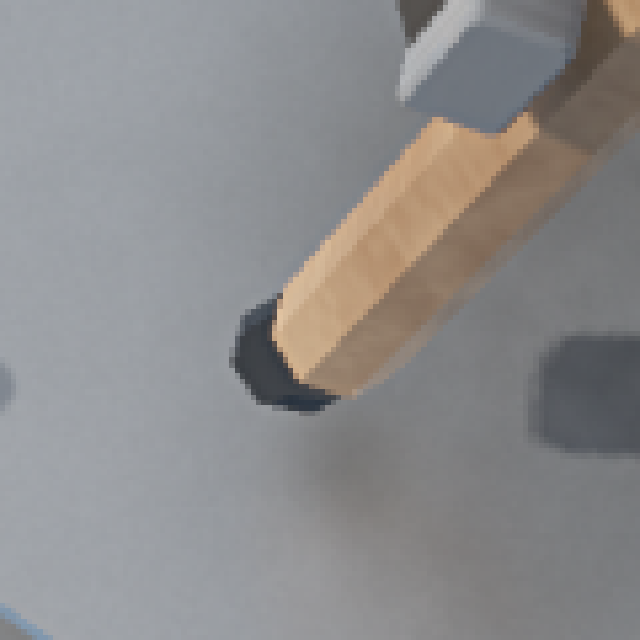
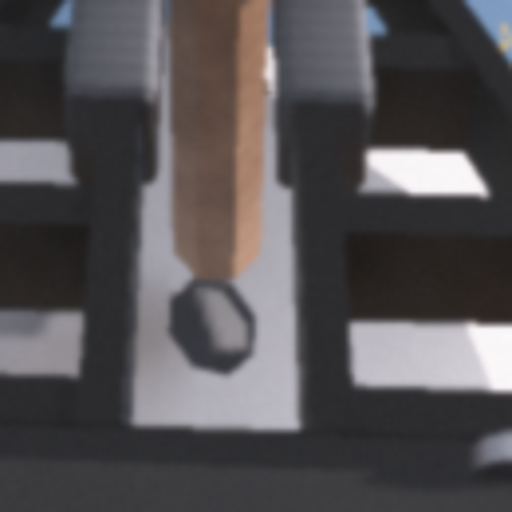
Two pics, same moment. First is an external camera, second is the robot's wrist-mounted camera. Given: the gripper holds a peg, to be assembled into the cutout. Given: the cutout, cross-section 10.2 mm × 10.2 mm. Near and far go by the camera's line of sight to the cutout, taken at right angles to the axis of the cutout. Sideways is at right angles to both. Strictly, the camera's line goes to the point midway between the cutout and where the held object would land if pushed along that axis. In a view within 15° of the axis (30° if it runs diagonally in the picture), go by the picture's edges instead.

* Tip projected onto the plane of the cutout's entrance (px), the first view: (334, 398)
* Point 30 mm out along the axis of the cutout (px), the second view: (314, 184)
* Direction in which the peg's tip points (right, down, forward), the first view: [-0.34, 0.40, 0.85]
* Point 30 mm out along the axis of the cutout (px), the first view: (297, 157)
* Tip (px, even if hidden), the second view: (216, 238)
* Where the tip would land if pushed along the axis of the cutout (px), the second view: (184, 284)
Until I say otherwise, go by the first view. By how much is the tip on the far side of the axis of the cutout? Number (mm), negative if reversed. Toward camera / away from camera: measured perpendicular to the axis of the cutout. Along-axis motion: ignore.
-4.1
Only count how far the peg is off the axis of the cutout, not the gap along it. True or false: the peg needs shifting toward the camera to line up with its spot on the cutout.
False
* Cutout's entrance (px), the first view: (299, 351)
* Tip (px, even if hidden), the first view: (334, 335)
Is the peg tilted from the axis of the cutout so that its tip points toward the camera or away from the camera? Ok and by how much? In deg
Away, 5°
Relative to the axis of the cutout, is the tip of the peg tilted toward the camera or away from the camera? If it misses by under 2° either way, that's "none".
Away
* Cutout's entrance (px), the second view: (212, 323)
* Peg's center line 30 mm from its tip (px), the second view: (217, 69)
